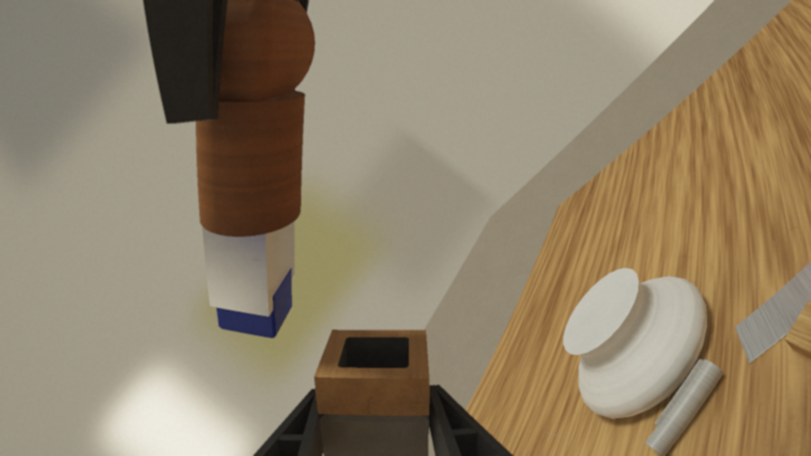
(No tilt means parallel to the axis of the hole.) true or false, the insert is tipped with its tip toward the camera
false

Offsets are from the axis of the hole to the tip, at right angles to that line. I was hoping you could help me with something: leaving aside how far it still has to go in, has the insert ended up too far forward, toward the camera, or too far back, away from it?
back

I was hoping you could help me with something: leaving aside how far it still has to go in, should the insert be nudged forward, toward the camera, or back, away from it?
forward

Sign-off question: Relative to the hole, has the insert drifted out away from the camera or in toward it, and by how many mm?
Out away from the camera, 12.9 mm

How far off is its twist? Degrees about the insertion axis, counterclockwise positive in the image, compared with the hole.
-3

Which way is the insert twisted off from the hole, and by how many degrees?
Clockwise, 3°

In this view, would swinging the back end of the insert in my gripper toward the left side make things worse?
No

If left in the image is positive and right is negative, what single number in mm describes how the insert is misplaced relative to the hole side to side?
+24.4 mm
